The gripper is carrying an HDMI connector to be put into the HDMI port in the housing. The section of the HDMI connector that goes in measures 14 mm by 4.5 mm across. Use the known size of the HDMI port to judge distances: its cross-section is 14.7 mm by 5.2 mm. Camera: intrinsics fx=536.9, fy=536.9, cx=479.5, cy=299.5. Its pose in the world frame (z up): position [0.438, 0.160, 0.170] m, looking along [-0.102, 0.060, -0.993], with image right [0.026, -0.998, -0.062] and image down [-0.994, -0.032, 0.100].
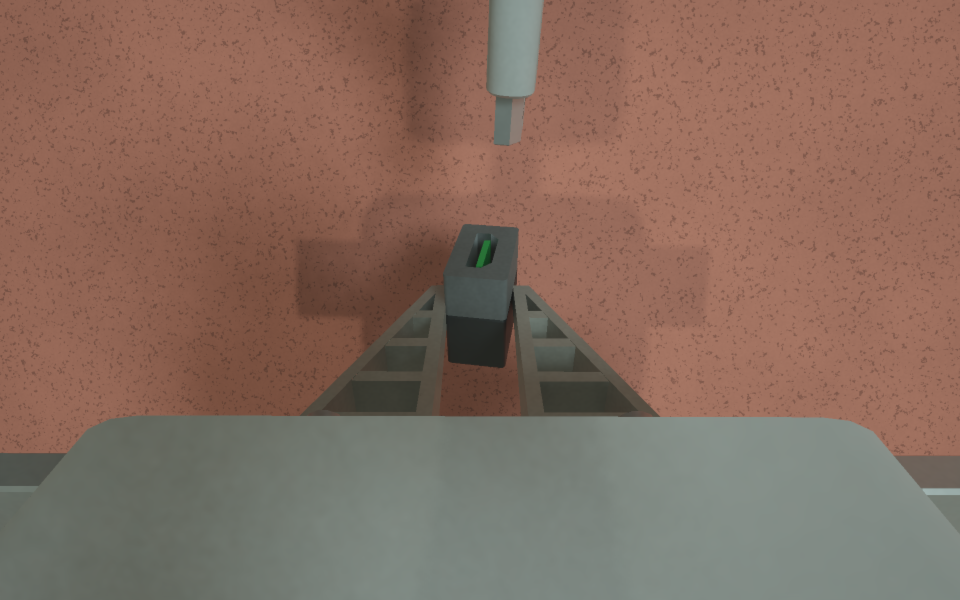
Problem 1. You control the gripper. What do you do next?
Swing the HDMI connector's rear end 2 degrees left and 4 degrees away from the camera, pivoting on its tip. Twist it 3 degrees clockwise, as seen from its rear end. Move the HDMI connector 5 mm left and 4 mm away from the camera. Then slide it straight in.

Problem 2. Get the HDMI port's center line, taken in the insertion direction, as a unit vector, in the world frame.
[-0.87, 0.00, -0.49]

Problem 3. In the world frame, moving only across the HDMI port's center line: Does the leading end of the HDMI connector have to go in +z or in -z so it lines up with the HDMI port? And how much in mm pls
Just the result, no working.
-z, 3 mm

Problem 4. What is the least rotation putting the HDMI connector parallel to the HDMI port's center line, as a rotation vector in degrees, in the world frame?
[-1, 4, 2]

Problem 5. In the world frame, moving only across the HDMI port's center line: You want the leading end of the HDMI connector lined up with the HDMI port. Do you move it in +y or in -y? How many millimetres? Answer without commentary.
+y, 5 mm
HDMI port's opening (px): [483, 249]
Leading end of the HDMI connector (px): [509, 130]
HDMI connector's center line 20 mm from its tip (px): [517, 6]
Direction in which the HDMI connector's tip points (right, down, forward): [-0.03, 0.77, 0.64]
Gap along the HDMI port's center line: 27 mm
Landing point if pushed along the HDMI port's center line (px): [506, 259]
